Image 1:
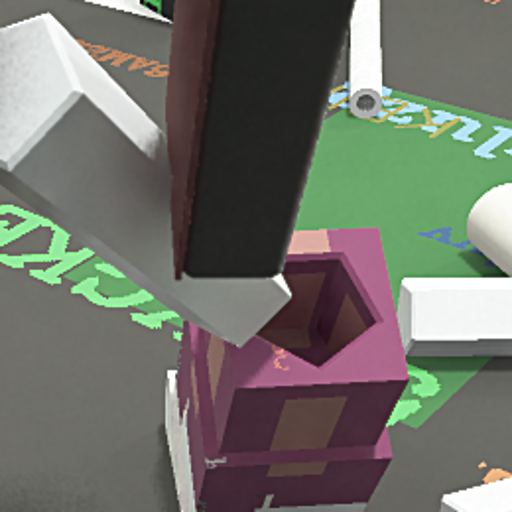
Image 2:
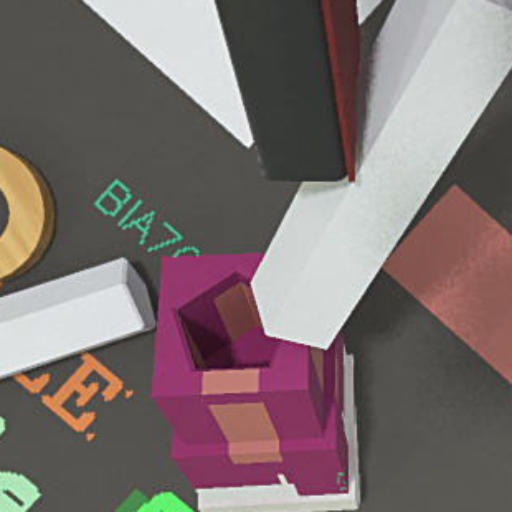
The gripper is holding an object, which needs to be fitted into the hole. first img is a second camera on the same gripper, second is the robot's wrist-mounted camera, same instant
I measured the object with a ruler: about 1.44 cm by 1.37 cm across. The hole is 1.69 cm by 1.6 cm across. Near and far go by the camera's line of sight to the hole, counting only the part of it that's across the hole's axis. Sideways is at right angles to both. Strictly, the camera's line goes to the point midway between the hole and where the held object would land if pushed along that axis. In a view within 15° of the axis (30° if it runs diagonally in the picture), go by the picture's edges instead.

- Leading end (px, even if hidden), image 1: [236, 292]
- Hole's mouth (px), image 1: [309, 304]
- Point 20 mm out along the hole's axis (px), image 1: [337, 216]
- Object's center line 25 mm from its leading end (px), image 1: [161, 226]
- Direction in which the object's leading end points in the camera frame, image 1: [0.45, 0.24, 0.86]
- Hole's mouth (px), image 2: [233, 321]
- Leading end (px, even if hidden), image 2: [297, 310]
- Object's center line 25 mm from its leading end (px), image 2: [363, 197]
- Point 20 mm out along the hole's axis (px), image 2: [203, 251]
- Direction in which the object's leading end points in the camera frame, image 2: [-0.47, 0.55, 0.69]
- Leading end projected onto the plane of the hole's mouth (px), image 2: [300, 321]
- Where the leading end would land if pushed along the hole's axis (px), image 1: [233, 305]
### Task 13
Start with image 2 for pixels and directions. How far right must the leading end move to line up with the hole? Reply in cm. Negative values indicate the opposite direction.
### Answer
-0.9
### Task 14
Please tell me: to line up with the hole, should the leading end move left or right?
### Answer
Left
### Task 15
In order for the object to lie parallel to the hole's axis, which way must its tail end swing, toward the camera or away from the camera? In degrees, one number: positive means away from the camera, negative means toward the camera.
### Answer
-1
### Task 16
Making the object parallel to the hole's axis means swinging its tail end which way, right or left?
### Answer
Left
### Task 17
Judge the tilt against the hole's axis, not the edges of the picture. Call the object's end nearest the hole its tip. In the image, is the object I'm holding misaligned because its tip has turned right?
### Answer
No
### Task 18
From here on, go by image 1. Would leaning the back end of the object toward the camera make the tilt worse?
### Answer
Yes
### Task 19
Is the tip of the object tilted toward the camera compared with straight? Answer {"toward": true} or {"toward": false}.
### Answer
{"toward": false}
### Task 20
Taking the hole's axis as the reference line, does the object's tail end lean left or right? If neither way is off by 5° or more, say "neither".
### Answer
Left
